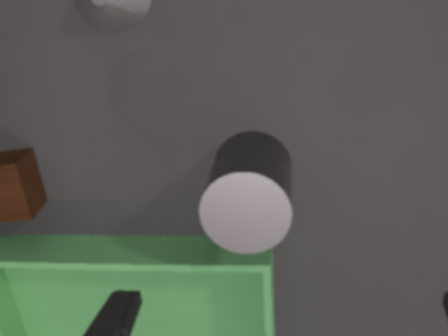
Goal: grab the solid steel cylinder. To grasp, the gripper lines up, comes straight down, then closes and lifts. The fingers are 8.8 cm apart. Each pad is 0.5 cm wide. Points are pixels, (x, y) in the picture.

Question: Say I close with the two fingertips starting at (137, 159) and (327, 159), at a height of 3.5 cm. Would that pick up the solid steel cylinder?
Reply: No
